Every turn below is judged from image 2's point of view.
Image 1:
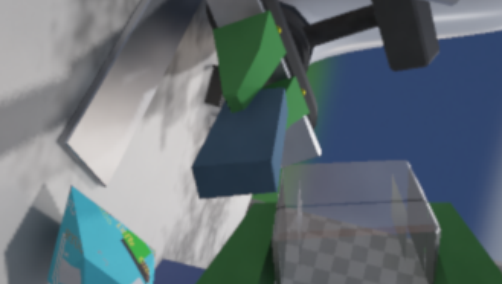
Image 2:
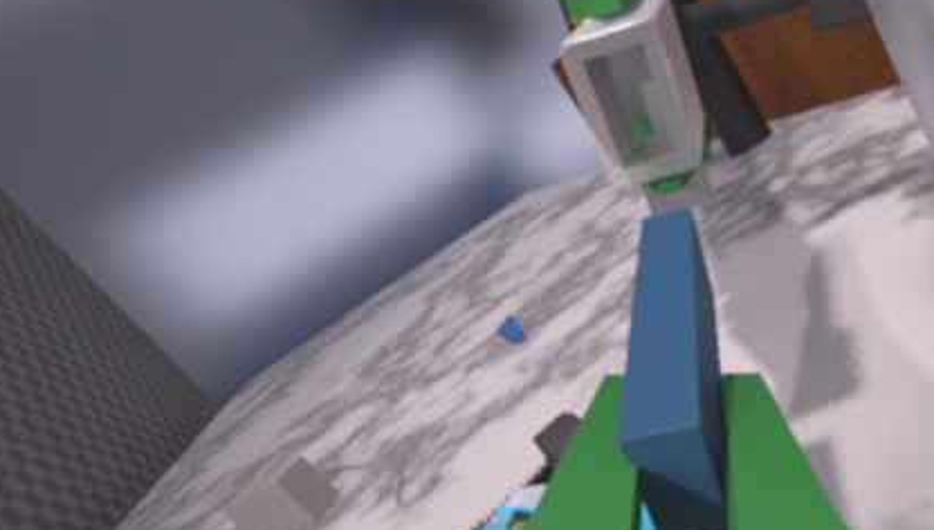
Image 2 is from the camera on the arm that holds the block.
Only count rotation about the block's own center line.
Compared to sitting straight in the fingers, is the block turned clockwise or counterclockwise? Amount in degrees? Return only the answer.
counterclockwise, 14°
